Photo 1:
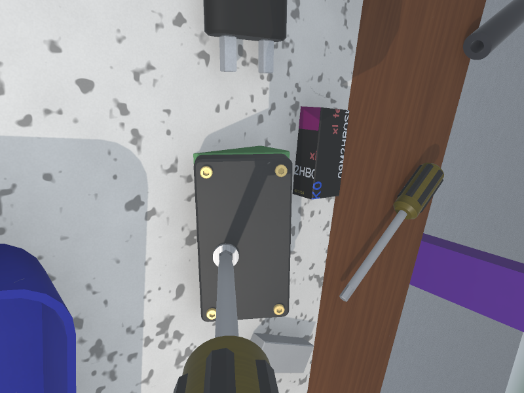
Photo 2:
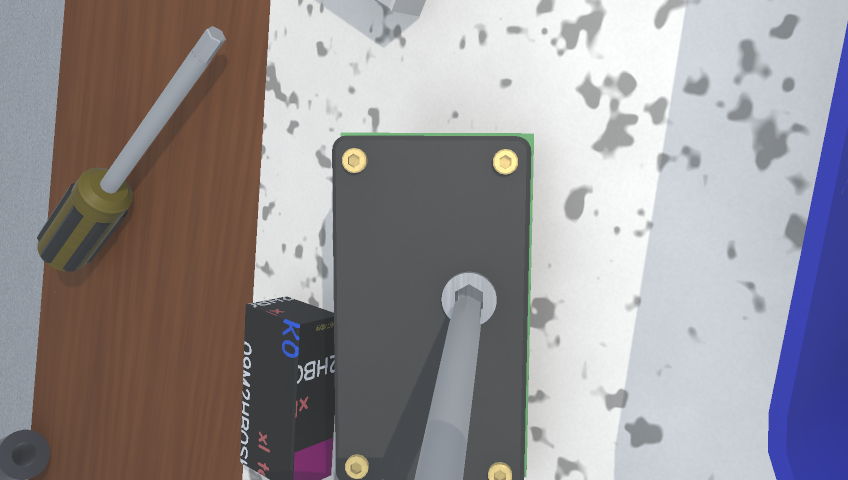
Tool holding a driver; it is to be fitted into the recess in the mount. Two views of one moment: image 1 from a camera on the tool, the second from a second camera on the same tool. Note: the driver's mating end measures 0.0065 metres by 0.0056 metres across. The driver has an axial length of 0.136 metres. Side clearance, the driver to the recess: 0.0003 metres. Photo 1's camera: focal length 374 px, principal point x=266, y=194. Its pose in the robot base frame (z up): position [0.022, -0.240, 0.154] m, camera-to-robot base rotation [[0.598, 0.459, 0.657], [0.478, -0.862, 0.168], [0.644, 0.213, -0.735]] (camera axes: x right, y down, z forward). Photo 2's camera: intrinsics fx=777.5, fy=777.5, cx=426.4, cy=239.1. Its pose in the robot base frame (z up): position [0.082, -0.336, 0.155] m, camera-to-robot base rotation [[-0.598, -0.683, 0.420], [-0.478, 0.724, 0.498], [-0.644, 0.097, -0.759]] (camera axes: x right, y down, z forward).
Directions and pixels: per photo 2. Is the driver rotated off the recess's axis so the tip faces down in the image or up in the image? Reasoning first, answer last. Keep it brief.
Tip at x=467, y=308
50 mm back along its center line: x=448, y=423
If it were straight, that would be at x=445, y=379
The difference has a component of 45.2 px down in the image
At about 6.29 px/mm, that's 45.2 / 6.29 = 7.2 mm
Its rear end leans asin(7.2 / 50) = 8° that way, so its tip points up in the image
Answer: up
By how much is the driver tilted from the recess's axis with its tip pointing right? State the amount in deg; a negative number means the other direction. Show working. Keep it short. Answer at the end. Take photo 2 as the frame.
Tip at x=467, y=308
50 mm back along its center line: x=448, y=423
If it were straight, that would be at x=445, y=379
The difference has a component of 2.5 px right
At about 6.5 px/mm, that's 2.5 / 6.5 = 0.4 mm
Its rear end leans asin(0.4 / 50) = 0° that way
Answer: 0
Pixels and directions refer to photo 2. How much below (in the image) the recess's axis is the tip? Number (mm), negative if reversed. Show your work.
Tip at x=467, y=308, recess at x=468, y=300
Gap along the axis ≈ 4.6 mm
Pushed straight in, it lands at x=469, y=304
Its miss has a component of 4.1 px down in the image
Scale that way ≈ 4.43 px/mm
Offset = 4.1 / 4.43 = 0.9 mm
Answer: 0.9
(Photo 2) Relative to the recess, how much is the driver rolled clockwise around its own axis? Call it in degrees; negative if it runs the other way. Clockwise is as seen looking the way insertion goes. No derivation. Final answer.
0
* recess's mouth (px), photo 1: x=225, y=256
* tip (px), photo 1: x=225, y=259
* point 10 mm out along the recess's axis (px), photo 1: x=226, y=266
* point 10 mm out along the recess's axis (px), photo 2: x=465, y=309
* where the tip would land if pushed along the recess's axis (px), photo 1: x=225, y=255
